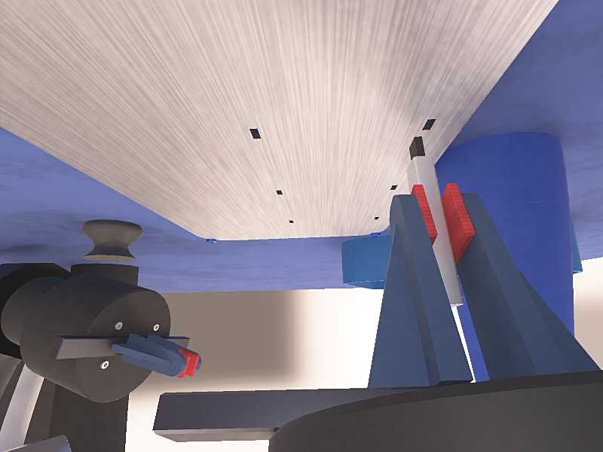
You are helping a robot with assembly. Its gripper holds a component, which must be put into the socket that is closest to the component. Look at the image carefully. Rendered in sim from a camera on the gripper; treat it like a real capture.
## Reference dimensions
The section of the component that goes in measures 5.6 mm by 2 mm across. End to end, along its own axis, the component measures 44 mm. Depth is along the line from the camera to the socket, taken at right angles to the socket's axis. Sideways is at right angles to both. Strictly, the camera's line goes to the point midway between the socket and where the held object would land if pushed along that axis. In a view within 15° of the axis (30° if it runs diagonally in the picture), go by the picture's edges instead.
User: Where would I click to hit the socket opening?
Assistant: [428, 124]
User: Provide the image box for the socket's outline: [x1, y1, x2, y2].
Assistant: [421, 118, 436, 130]
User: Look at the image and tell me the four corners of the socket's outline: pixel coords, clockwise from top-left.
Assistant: [427, 119], [436, 118], [429, 129], [421, 130]
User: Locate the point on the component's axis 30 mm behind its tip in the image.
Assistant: [433, 248]
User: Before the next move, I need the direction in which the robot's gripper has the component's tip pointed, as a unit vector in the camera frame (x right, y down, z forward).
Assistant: [-0.04, -0.94, 0.33]
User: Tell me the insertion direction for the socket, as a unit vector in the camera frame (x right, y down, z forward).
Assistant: [-0.03, -0.97, 0.23]
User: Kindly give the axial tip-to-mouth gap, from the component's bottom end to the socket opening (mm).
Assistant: 4.7 mm
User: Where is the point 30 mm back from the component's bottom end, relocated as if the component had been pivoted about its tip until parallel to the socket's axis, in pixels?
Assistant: [426, 251]
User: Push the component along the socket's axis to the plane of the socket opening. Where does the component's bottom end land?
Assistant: [413, 126]
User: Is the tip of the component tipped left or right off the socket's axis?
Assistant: Left
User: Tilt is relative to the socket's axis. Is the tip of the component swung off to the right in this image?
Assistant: No.
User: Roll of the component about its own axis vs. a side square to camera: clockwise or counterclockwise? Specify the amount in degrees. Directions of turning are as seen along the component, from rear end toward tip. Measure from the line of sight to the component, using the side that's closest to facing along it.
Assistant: Clockwise, 20 deg
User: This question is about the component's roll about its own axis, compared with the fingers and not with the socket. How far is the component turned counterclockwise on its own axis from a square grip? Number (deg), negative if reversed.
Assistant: 0
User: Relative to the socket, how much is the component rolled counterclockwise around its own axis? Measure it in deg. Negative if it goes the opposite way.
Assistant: -2
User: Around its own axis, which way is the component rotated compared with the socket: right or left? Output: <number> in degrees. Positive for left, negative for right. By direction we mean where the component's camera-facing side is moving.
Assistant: -2
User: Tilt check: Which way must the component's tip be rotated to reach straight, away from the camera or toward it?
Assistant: The tip must be rotated 6° toward the camera.
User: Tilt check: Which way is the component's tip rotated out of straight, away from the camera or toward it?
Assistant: The tip is rotated 6° away from the camera.
